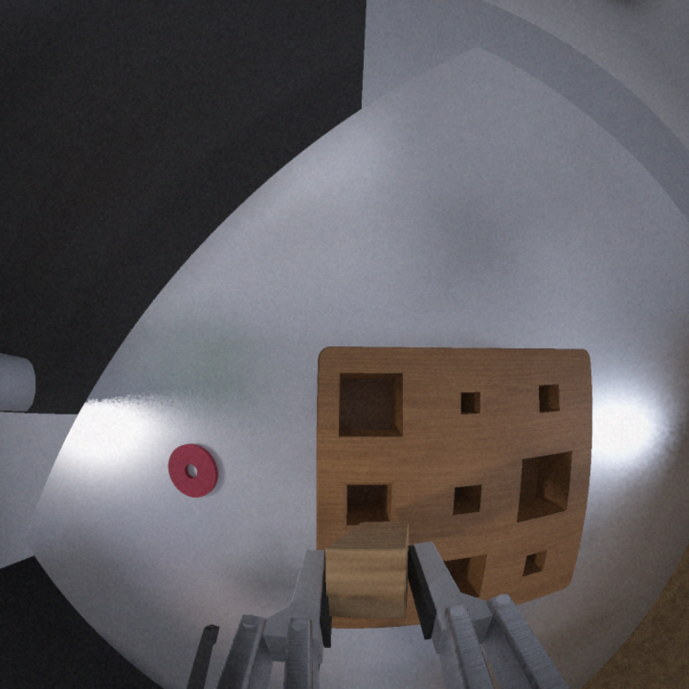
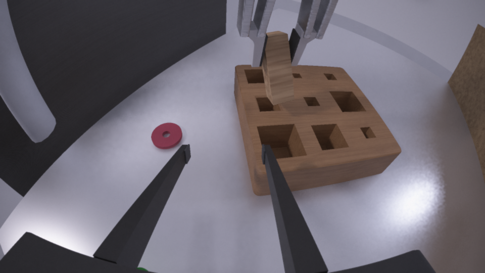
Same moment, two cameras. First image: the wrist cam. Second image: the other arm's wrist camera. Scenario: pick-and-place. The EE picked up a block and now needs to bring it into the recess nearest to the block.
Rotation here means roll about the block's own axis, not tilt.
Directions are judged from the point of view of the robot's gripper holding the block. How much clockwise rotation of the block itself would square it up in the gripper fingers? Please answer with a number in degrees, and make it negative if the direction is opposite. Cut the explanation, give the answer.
-1.5
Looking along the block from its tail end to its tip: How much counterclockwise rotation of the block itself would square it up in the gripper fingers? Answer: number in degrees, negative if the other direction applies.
1.5
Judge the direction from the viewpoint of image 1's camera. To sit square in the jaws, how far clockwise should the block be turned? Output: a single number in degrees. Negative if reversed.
-1.5
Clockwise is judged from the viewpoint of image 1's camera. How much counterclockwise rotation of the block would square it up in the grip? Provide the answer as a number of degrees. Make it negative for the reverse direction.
1.5
